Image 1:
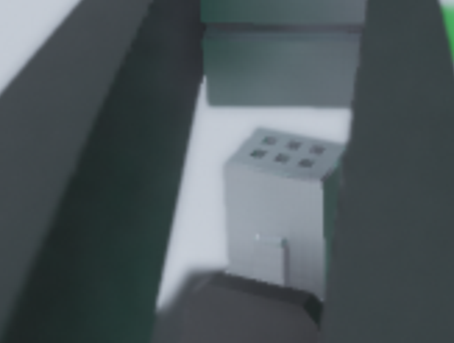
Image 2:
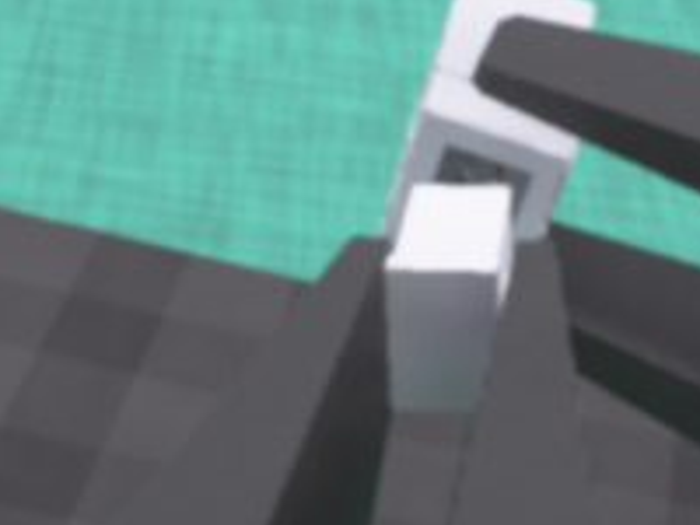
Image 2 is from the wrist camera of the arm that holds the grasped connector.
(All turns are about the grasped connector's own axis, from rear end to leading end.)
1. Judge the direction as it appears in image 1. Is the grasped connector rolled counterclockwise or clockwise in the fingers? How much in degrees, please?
0°
